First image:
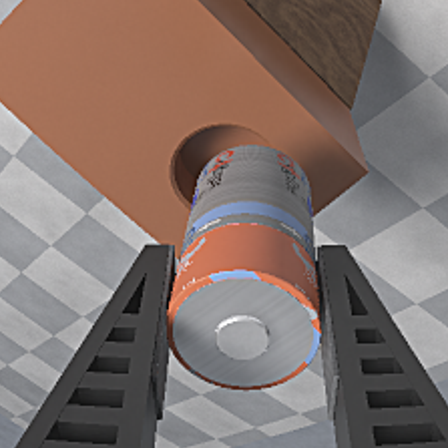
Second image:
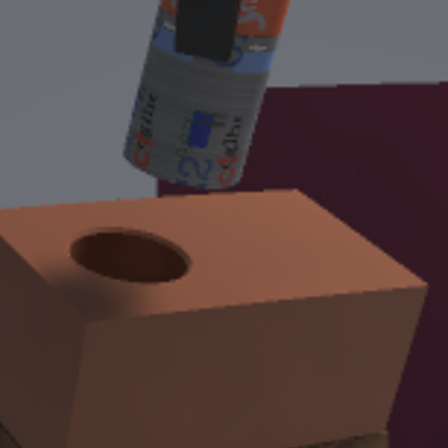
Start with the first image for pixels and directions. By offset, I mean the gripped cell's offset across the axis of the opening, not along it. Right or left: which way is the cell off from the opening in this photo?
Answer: It's off to the right.
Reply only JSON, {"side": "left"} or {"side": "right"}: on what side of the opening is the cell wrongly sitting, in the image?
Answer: {"side": "right"}
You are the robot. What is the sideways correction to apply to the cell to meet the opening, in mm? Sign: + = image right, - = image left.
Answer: -6.9 mm
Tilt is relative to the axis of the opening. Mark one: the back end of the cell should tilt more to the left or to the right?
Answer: right
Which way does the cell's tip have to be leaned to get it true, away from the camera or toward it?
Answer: Toward
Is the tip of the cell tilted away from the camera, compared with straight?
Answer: Yes
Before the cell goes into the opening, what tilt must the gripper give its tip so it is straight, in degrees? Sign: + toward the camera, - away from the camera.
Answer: +2.1°
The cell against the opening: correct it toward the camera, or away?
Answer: away
